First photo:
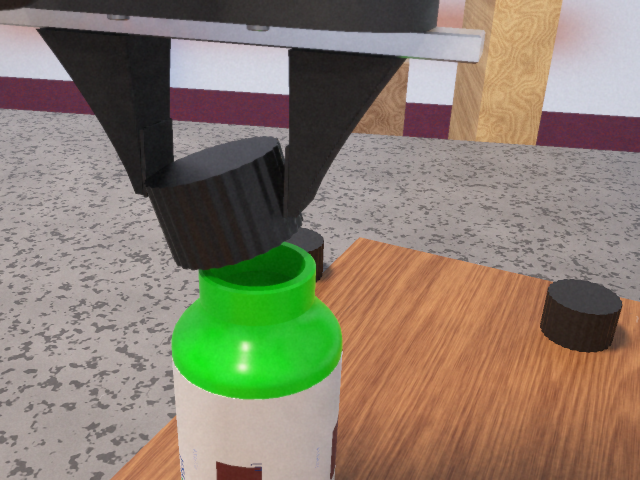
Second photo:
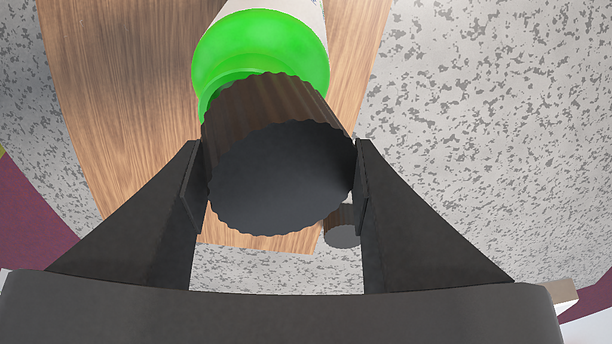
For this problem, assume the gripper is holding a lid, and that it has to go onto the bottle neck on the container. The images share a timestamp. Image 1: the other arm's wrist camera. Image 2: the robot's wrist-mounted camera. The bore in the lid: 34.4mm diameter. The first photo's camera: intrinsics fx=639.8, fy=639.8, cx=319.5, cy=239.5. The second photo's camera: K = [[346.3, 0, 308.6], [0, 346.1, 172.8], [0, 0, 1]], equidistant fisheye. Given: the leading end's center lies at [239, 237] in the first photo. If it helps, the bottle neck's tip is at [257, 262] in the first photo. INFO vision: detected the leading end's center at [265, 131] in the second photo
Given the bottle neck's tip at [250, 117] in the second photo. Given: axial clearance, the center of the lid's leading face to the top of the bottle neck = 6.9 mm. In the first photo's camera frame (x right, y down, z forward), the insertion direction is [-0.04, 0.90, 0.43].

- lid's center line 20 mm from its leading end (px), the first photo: [215, 172]
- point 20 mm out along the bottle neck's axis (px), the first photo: [257, 197]
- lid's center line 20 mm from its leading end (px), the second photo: [283, 176]
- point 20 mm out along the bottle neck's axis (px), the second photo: [240, 162]
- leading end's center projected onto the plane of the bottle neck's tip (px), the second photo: [268, 117]
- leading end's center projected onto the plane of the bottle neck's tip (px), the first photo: [239, 259]
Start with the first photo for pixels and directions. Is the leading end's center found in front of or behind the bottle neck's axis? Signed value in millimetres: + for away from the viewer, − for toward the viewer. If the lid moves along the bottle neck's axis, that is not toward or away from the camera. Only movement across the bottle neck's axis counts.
2
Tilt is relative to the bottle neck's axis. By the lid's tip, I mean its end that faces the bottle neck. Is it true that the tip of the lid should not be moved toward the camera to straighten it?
Yes
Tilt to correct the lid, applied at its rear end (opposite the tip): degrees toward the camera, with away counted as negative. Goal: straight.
5°
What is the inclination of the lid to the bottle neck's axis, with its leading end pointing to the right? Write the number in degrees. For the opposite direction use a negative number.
17
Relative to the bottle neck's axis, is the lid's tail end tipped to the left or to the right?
left
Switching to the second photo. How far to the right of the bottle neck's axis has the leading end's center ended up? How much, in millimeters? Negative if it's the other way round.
5
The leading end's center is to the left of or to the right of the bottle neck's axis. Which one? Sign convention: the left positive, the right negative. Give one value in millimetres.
-5
